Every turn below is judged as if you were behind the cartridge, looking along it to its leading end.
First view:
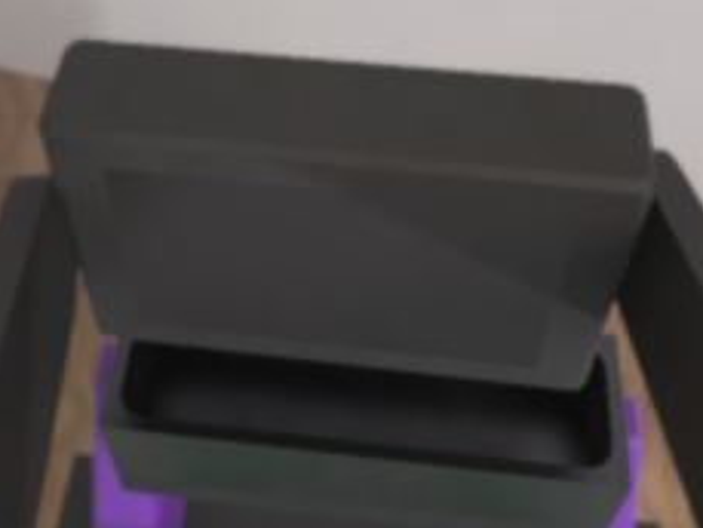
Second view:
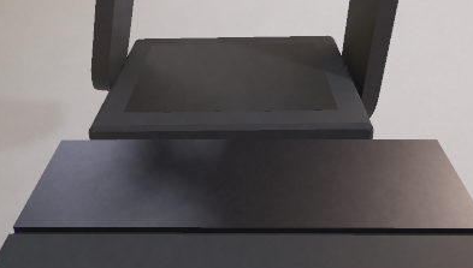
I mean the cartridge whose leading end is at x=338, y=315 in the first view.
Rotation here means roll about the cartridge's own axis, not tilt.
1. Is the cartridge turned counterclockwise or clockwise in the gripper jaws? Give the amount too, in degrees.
Clockwise, 9°
